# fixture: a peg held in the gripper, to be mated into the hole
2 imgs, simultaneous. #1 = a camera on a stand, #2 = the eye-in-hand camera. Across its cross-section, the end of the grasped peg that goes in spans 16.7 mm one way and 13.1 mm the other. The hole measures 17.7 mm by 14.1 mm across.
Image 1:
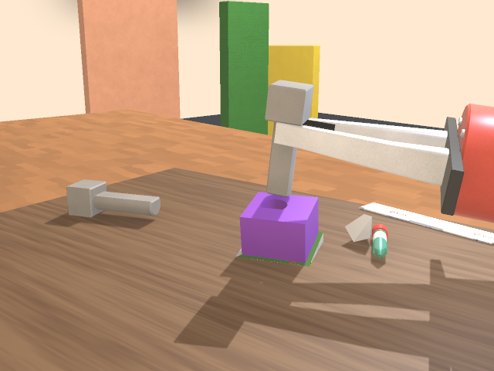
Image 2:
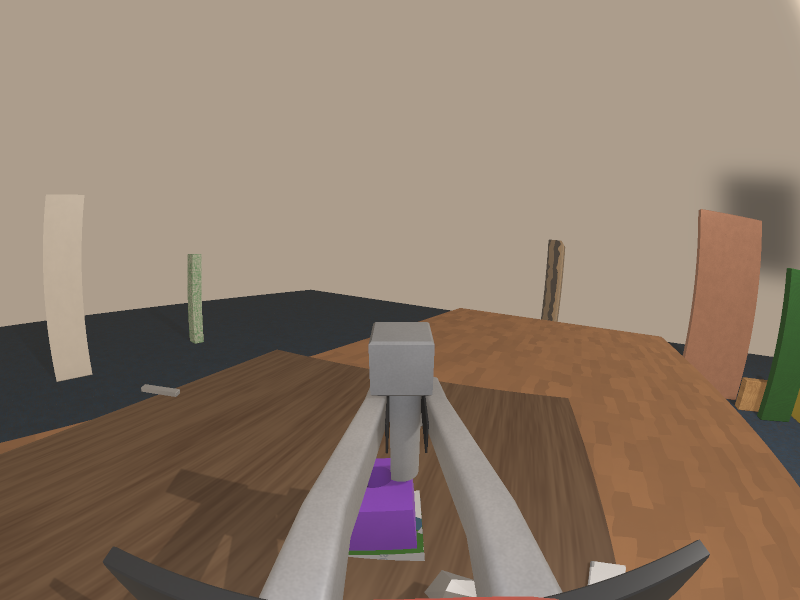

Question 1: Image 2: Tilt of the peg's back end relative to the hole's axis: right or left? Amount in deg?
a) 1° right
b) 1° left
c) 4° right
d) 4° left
c
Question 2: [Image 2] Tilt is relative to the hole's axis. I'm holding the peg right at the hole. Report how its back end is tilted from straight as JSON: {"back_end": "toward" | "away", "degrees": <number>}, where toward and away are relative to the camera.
{"back_end": "toward", "degrees": 8}
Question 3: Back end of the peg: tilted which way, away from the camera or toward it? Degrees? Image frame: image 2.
Toward the camera, 8°
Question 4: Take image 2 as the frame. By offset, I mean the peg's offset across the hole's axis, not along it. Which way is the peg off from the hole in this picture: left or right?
right
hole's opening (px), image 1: [273, 204]
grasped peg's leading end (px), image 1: [278, 193]
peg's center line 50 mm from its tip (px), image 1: [287, 120]
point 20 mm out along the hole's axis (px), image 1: [272, 176]
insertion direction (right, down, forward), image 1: [0.05, 0.92, 0.39]
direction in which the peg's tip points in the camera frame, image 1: [-0.09, 0.93, 0.35]
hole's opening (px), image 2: [374, 476]
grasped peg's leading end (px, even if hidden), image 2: [401, 471]
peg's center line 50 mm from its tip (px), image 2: [401, 382]
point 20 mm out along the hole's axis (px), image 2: [369, 443]
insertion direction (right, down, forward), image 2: [0.09, 0.99, 0.14]
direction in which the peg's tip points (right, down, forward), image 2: [0.00, 0.97, 0.26]
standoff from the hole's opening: 2.3 mm
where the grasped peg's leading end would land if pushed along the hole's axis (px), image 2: [401, 474]
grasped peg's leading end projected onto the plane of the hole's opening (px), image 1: [278, 196]
